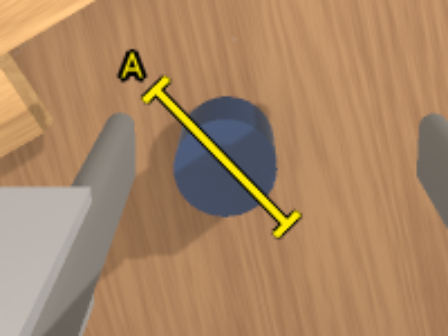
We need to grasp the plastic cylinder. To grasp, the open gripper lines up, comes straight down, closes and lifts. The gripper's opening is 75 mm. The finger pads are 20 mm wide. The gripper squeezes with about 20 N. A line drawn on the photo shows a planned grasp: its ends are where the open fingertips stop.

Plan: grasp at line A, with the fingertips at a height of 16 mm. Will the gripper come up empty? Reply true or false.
false
